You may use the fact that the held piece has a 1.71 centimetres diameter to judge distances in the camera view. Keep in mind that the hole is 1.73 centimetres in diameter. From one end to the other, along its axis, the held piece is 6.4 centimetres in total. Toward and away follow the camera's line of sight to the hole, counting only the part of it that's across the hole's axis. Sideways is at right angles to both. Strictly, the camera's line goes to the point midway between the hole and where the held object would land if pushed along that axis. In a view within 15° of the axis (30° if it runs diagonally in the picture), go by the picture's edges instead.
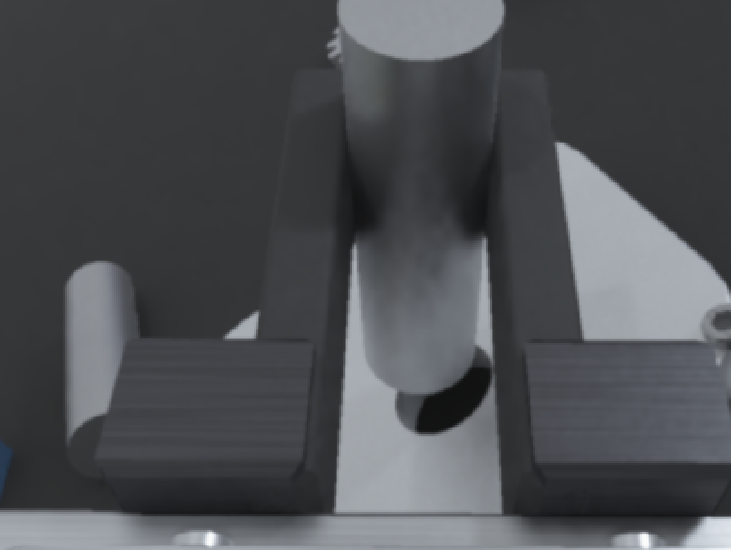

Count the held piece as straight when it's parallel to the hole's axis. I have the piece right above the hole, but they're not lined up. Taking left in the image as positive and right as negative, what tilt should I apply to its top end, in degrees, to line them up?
19°
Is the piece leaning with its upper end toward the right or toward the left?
Its upper end is leaning toward the right.
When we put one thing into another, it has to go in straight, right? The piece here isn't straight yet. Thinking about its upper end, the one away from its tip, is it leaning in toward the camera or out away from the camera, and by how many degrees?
In toward the camera, 24 degrees.
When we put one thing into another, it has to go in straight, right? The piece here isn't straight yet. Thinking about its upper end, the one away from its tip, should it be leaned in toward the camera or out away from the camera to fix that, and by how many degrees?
Out away from the camera, 24 degrees.
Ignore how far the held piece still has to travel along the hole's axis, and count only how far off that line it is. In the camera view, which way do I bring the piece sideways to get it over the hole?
To the left
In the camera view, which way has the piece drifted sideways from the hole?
To the right
